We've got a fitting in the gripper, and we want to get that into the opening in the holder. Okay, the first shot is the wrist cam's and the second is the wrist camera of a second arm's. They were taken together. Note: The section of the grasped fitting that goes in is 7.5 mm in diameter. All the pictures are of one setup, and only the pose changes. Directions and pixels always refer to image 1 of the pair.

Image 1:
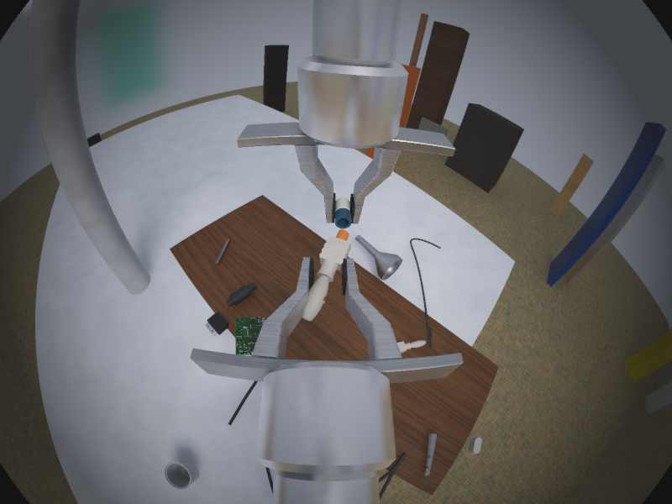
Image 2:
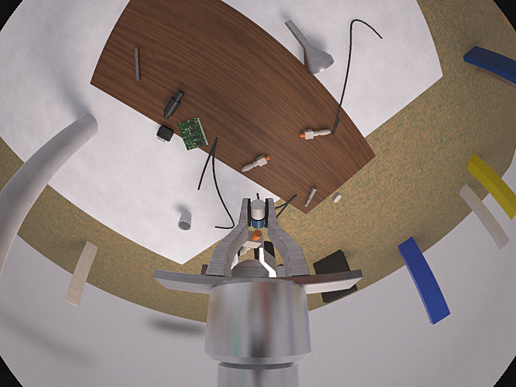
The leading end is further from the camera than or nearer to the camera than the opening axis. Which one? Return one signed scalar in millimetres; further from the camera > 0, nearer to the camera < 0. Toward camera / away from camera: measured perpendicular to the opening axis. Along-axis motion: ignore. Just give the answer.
-1.6
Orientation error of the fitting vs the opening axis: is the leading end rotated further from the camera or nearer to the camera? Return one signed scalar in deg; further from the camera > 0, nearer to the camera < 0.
-12
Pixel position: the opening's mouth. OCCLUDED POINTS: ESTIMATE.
(343, 222)

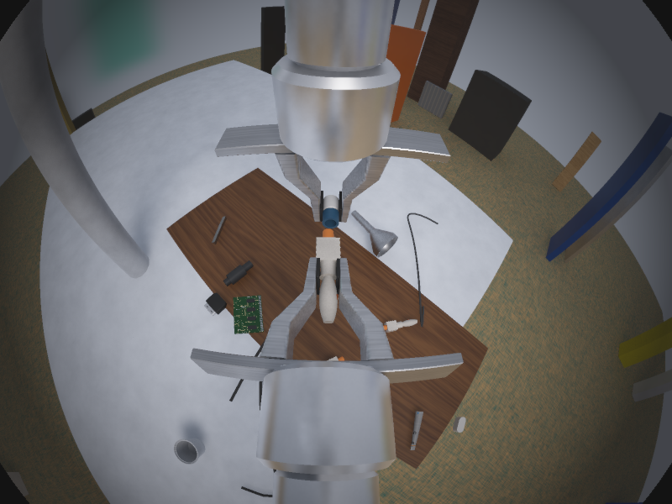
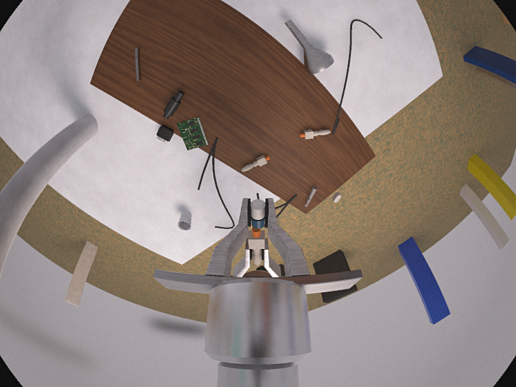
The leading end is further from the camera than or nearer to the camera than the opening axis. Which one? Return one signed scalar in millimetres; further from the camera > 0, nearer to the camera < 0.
-0.1
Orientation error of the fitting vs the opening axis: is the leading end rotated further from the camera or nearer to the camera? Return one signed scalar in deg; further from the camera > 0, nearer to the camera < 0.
1
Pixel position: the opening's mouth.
(330, 223)

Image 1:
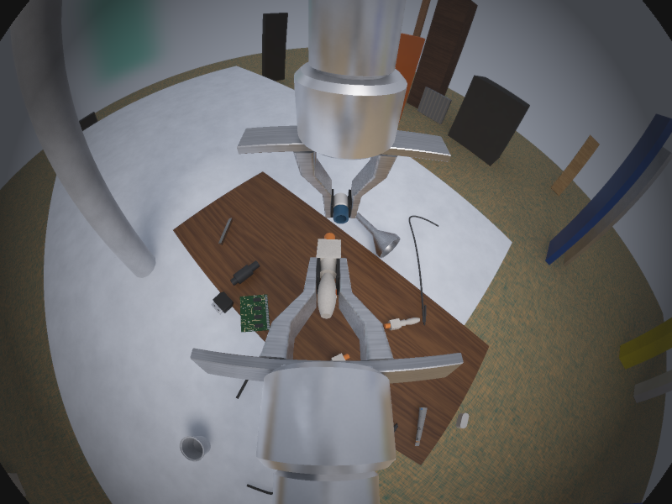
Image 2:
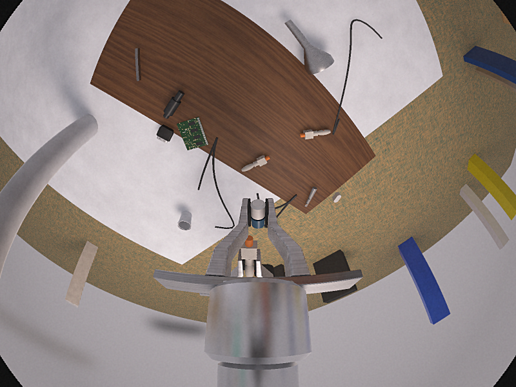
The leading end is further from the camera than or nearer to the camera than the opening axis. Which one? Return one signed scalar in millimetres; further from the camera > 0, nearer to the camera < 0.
-2.3
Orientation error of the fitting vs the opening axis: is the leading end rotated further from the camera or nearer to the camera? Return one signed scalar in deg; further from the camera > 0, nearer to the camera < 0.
11
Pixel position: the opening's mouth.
(341, 218)
